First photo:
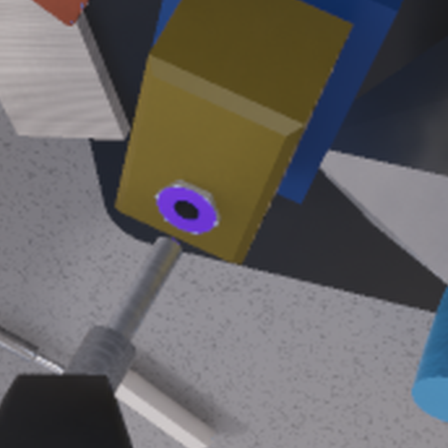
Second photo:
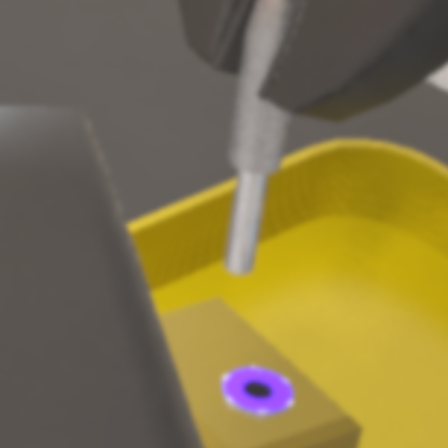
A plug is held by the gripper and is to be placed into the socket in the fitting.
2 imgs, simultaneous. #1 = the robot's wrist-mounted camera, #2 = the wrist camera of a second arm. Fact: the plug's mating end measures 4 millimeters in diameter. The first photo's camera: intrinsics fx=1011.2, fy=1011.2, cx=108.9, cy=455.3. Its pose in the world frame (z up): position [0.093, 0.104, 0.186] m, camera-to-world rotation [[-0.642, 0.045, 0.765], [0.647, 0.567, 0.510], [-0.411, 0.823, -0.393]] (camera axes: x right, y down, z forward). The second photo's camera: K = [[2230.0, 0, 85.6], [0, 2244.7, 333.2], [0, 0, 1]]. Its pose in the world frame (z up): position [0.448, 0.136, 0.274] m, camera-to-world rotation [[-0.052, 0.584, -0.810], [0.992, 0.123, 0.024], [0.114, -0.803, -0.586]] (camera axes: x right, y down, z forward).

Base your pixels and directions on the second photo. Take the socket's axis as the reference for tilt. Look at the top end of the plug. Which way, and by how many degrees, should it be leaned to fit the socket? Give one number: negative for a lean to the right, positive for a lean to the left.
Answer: -1.5°
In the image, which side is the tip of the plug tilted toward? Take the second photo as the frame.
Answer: Right
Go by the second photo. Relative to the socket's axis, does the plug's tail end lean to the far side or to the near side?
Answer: Near side
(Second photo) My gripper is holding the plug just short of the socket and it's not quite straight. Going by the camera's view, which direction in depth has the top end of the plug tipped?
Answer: Toward the camera
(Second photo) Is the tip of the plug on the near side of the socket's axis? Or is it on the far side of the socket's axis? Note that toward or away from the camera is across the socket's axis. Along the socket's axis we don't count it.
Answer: Far side
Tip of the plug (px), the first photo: x=171, y=244
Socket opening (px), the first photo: x=186, y=210
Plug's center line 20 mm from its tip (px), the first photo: x=105, y=355
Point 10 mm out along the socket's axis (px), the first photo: x=161, y=259
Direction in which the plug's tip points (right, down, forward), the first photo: [0.45, -0.81, 0.38]
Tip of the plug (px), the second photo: x=238, y=268
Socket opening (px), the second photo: x=257, y=390
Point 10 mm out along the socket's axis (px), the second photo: x=269, y=331
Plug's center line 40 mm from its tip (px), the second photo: x=277, y=13
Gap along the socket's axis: 13.8 mm
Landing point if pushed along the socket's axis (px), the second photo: x=223, y=349
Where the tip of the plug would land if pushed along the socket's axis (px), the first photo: x=208, y=173
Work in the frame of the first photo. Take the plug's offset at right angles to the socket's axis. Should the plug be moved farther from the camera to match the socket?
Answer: Yes
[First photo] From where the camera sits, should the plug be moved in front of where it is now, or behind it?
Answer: behind
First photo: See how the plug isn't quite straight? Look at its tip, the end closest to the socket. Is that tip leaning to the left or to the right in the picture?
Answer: Right
